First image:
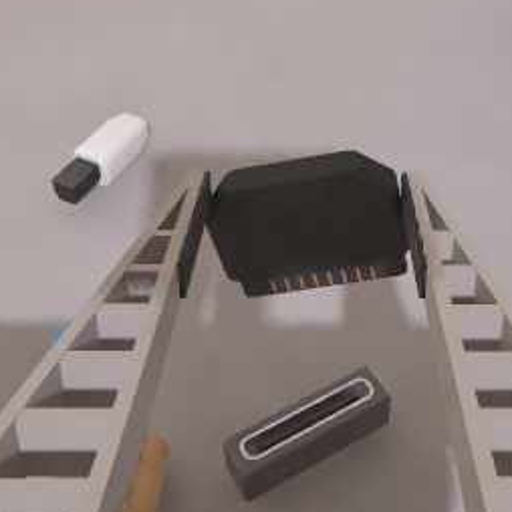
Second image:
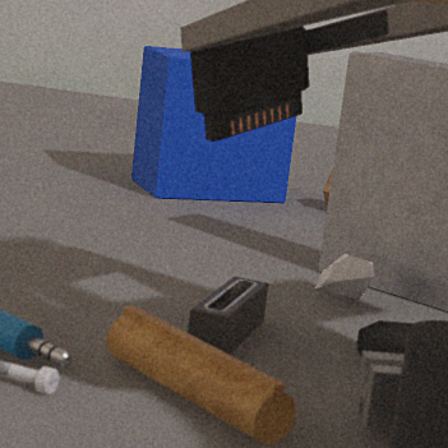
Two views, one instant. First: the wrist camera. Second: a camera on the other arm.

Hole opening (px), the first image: (308, 417)
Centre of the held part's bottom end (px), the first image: (325, 279)
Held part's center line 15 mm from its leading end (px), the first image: (307, 223)
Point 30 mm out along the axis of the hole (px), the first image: (307, 333)
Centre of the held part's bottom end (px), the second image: (255, 126)
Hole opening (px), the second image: (231, 294)
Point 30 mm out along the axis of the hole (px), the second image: (245, 181)
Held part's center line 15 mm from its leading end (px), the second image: (251, 67)
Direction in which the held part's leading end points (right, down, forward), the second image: [0.08, 0.92, 0.39]
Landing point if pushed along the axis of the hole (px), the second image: (235, 290)
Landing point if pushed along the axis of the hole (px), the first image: (324, 407)
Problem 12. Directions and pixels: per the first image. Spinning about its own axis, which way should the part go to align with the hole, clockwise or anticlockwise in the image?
It should go anticlockwise.
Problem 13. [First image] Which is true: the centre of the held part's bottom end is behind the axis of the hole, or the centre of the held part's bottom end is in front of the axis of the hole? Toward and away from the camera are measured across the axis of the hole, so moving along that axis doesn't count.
Behind
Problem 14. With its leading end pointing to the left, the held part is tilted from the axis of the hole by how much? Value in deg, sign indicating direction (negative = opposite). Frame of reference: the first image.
-13
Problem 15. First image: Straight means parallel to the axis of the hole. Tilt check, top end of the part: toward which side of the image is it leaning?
Left
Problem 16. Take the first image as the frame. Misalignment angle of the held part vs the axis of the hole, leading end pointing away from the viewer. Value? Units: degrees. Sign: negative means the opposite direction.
-2
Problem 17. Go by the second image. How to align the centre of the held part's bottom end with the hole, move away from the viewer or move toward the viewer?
Toward
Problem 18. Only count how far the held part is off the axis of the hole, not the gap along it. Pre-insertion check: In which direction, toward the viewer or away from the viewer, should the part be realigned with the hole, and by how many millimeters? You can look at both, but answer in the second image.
Toward the viewer, 4.2 mm
